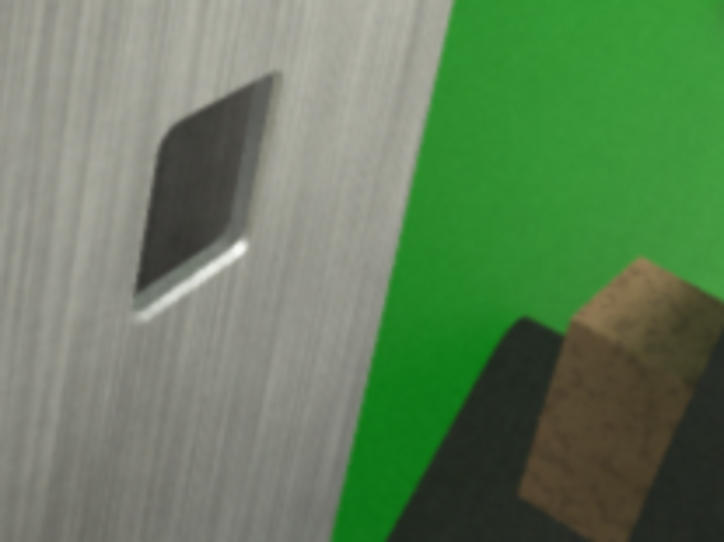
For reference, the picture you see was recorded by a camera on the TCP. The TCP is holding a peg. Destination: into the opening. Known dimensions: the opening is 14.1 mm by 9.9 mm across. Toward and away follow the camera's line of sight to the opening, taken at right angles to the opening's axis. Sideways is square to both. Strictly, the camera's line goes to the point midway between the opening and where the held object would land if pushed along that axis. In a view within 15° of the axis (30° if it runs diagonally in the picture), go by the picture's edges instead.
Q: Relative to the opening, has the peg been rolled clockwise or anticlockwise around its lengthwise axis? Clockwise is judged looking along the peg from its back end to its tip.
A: Clockwise
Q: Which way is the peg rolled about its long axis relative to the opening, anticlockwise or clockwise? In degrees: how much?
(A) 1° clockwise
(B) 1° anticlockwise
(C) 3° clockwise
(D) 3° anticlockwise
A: C
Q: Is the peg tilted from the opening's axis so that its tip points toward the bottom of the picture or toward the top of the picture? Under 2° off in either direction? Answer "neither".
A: Up
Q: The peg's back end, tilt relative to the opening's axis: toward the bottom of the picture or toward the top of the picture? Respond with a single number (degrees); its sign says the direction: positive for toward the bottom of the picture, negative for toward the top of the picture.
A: 3
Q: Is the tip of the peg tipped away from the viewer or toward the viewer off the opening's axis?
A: Away
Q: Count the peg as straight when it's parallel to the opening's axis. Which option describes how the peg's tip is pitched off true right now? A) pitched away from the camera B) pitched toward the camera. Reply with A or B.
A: A
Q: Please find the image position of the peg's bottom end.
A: x=581, y=371
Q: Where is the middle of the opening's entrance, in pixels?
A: x=210, y=193
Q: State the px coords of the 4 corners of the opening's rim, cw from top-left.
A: x=165, y=133, x=281, y=71, x=248, y=244, x=134, y=324
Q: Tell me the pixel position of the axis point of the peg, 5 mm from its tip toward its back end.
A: x=651, y=412
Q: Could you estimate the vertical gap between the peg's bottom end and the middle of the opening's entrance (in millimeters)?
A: 28 mm
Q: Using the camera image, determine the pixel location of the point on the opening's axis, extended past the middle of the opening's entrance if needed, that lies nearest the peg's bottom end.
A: x=580, y=377
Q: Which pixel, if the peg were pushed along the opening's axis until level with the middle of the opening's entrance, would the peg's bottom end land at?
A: x=211, y=187
